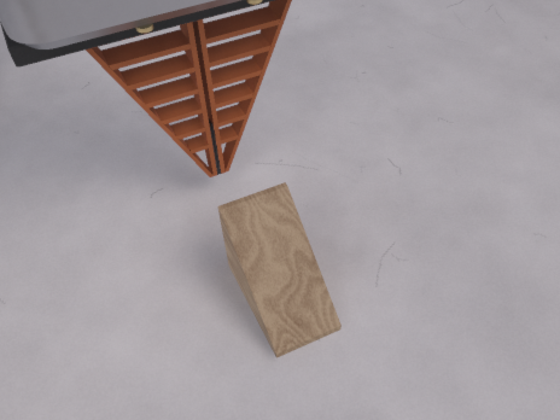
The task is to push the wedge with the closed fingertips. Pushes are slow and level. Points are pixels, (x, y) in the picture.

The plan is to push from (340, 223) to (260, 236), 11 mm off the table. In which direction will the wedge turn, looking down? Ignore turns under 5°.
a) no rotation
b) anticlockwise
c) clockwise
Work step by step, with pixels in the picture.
In the picture, it goes mostly left.
The center of mass is at (274, 265).
The push's line passes above the center of mass.
Pushing left, above the center of mass, turns it counterclockwise.
Answer: b
